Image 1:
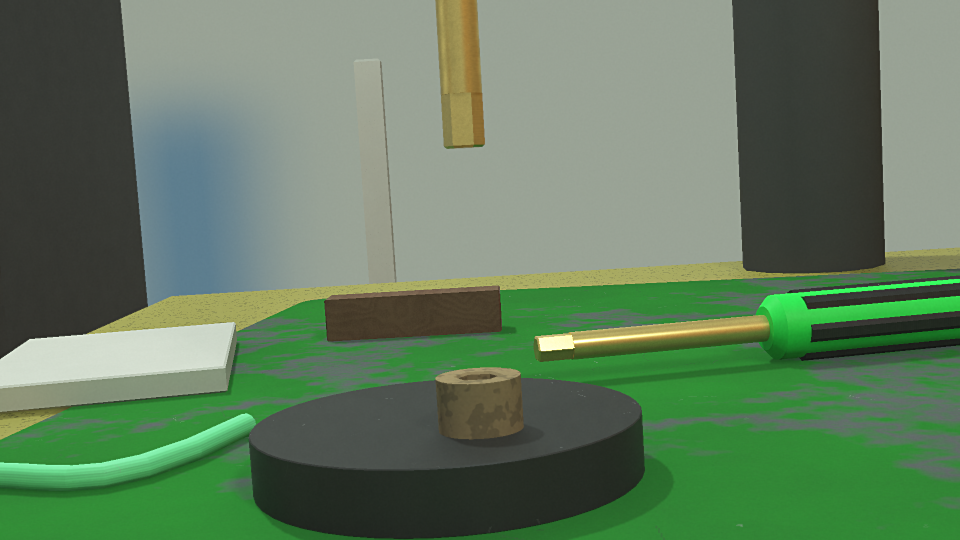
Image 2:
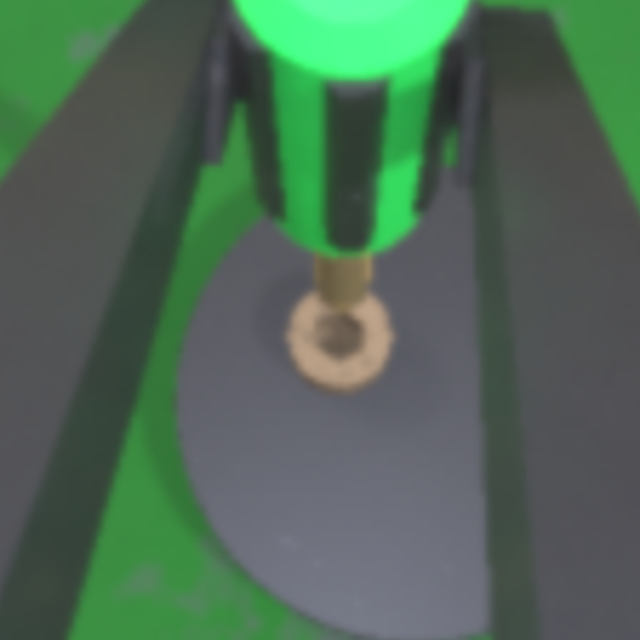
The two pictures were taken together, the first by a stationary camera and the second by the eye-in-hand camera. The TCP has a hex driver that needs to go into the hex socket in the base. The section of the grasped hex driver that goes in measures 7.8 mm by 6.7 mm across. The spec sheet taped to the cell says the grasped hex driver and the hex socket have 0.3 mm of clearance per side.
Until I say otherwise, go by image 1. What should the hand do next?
It's lined up and straight, so slide it straight in.
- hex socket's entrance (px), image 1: [477, 375]
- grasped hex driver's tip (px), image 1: [464, 147]
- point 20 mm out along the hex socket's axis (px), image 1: [471, 271]
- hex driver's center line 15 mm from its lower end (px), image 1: [459, 66]
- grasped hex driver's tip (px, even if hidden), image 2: [341, 287]
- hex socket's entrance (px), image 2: [340, 335]
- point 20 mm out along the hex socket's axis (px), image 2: [340, 313]
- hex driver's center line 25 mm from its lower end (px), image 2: [342, 253]
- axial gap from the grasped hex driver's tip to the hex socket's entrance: 43.2 mm
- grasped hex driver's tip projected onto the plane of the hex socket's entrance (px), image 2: [339, 336]
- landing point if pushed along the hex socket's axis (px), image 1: [478, 375]
